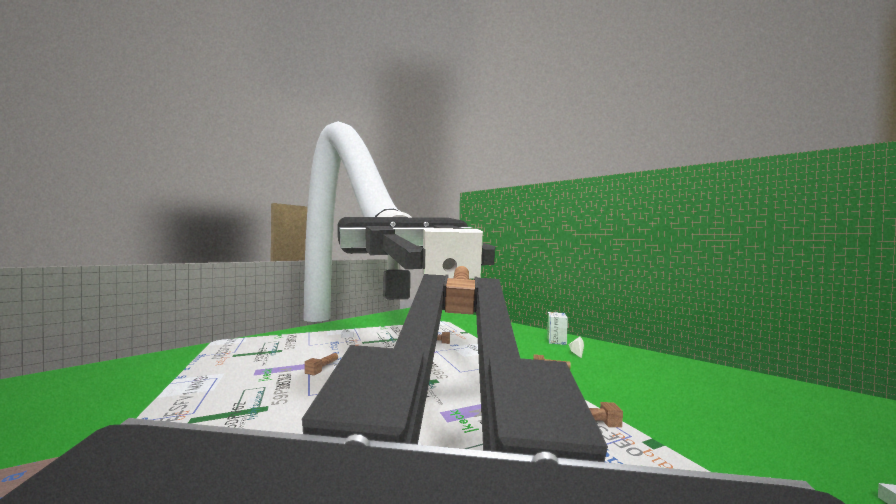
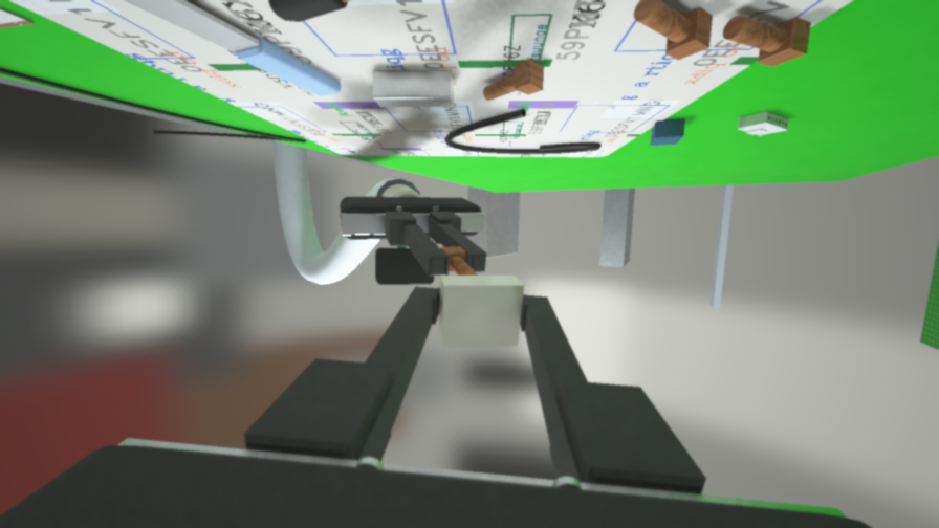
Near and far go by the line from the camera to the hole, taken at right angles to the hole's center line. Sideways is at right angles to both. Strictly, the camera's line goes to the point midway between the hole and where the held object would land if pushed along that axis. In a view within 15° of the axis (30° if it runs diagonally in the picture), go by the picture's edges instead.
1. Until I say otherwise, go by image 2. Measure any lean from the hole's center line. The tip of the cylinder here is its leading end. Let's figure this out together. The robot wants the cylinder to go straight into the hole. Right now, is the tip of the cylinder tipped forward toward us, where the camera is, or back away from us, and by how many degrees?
Back away from us, 11 degrees.
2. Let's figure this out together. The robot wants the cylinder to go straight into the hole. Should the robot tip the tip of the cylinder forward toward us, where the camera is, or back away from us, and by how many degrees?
Forward toward us, 11 degrees.
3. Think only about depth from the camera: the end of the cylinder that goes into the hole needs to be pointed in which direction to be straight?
Toward the camera
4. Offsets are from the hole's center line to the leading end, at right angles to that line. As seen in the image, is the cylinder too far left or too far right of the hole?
Too far right
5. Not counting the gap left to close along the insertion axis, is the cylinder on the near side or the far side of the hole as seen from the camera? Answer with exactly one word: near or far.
far
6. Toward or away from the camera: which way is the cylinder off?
Away from the camera
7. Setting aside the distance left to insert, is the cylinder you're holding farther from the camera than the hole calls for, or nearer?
Farther
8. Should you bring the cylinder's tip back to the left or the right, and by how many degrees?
The left, 7°
